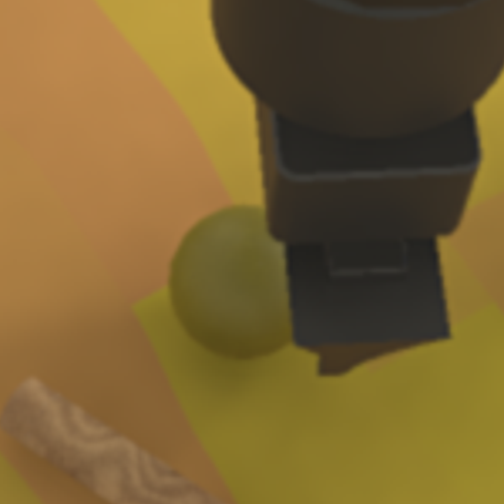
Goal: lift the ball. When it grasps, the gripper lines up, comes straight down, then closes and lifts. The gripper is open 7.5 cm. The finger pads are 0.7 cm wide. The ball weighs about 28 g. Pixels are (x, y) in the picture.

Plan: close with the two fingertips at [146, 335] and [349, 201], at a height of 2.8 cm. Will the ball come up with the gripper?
Yes.
